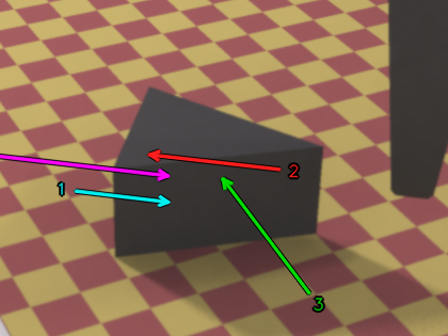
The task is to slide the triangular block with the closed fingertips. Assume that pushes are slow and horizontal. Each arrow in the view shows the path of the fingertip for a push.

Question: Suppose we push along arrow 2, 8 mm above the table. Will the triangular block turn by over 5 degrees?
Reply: Yes.
